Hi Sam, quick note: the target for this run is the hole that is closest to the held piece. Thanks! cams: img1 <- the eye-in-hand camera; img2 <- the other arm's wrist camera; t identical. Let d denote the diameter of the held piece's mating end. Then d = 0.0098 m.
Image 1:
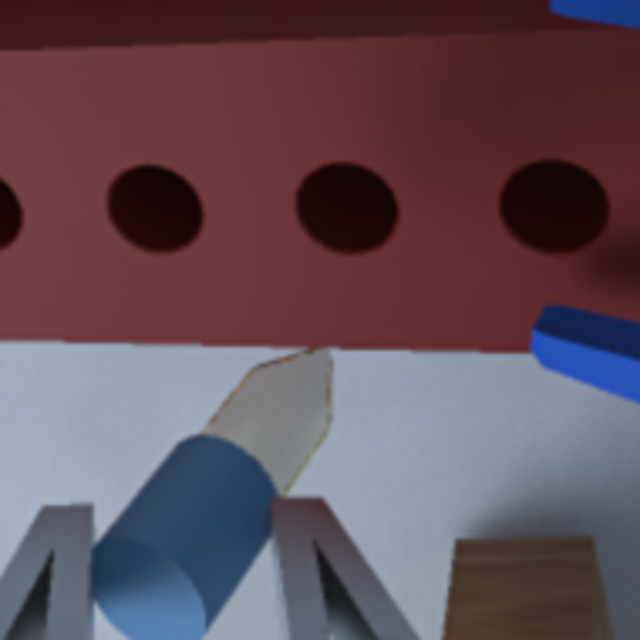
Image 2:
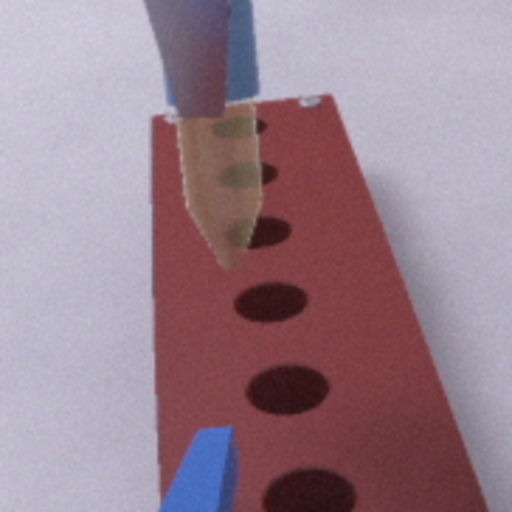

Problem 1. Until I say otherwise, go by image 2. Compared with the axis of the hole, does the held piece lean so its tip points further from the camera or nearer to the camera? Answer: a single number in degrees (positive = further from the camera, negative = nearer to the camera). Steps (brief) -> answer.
Tip at (232, 266)
10 mm back along its center line: (223, 192)
If it were straight, that would be at (223, 198)
The difference has a component of 8.9 px further from the camera
At about 3.6 px/mm, that's 8.9 / 3.6 = 2.5 mm
Its tail end leans asin(2.5 / 10) = 14° that way, so its tip points nearer to the camera
So: -14
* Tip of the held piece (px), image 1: (321, 356)
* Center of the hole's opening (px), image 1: (346, 209)
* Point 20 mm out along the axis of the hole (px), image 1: (316, 305)
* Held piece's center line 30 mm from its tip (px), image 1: (182, 545)
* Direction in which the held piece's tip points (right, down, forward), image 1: [0.49, -0.34, 0.80]
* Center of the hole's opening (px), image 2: (288, 388)
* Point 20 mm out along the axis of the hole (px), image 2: (275, 266)
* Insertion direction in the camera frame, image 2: [0.01, 0.76, 0.65]
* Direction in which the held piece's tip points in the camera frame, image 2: [0.05, 0.89, 0.45]
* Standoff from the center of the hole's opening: 20.8 mm
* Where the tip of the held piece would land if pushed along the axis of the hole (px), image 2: (248, 393)
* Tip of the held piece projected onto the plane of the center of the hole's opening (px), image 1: (352, 251)
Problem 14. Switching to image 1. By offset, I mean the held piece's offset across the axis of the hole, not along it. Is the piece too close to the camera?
No.
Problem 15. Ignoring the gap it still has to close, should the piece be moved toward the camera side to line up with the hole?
Yes
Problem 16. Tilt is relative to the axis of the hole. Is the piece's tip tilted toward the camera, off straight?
Yes.
